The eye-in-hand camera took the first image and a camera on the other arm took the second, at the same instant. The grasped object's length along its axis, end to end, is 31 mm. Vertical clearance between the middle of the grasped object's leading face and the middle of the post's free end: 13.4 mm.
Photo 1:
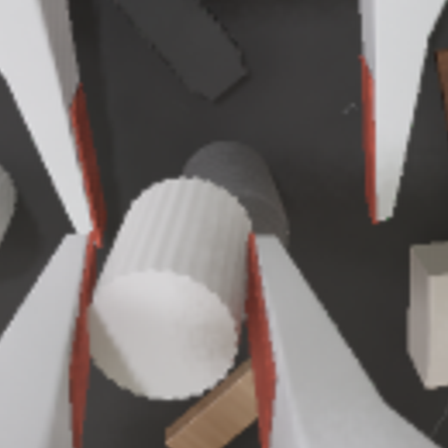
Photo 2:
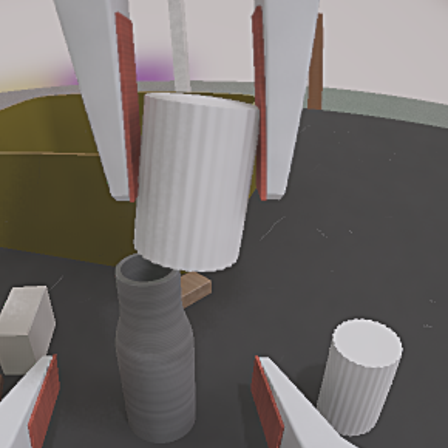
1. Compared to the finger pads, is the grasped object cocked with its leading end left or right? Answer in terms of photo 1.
right
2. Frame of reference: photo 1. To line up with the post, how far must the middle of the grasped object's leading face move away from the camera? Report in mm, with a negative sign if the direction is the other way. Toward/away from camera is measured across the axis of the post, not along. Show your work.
Photo 1: leading end at (188, 236), post at (245, 280)
Photo 2: leading end at (186, 247), post at (147, 267)
Let g be the gap along the axis, d the offset away from photo 1's camera, and s the offset to the right in photo 1
s ≈ -9.1 mm
In photo 1 it looks -9.2 mm out along the axis: 0.41 g + 0.91 d + 0.06 s = -9.2
In photo 2 it looks 3.2 mm out along the axis: 0.85 g + 0.52 d + 0.01 s = 3.2
Solving: g = 13.4 mm, d = -15.5 mm
Answer: 15.5
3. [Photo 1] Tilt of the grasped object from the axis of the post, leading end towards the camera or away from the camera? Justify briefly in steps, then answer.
Leading end at (188, 236)
30 mm back along its center line: (161, 333)
If it were straight, that would be at (193, 314)
The difference has a component of 16.3 px away from the camera
At about 6.31 px/mm, that's 16.3 / 6.31 = 2.6 mm
Its rear end leans asin(2.6 / 30) = 5° that way, so its leading end points towards the camera
Answer: towards
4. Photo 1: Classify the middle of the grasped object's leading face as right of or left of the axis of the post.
left
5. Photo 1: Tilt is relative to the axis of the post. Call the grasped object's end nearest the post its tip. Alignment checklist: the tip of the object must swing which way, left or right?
left
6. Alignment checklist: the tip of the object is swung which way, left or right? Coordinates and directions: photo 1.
right
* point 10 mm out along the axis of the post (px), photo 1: (250, 302)
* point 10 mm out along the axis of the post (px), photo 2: (143, 232)
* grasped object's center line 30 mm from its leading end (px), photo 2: (203, 105)
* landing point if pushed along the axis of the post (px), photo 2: (188, 299)
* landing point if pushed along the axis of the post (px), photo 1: (186, 210)
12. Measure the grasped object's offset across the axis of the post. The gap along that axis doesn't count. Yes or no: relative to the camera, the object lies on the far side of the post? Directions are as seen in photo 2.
No
